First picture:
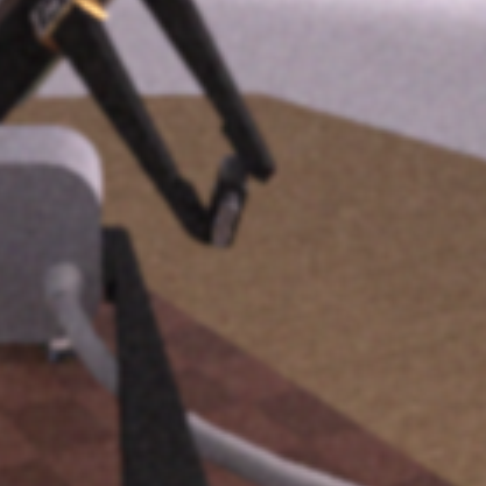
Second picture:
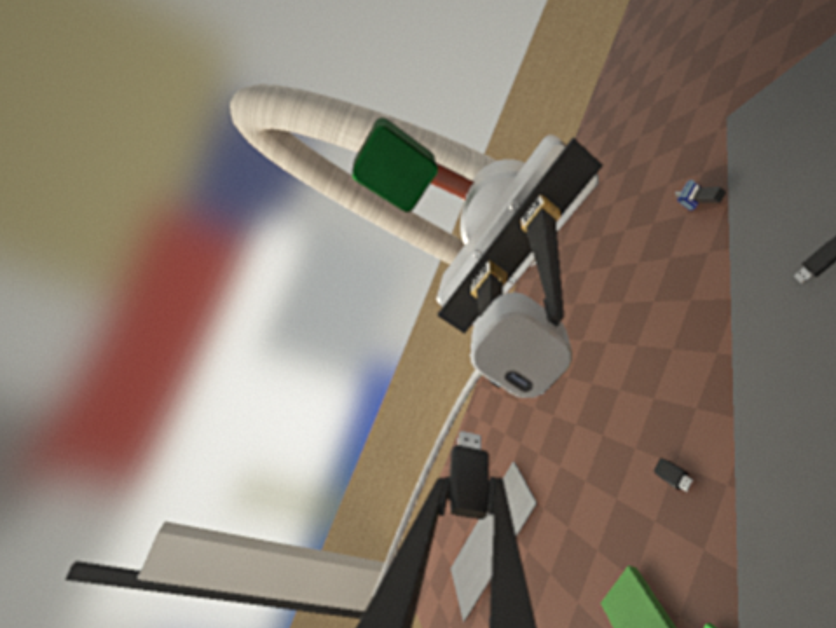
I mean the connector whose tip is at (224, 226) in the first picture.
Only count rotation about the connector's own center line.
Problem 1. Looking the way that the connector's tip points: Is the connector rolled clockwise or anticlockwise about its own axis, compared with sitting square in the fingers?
Clockwise

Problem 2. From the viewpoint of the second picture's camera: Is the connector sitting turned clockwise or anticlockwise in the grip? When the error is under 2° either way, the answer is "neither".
Clockwise
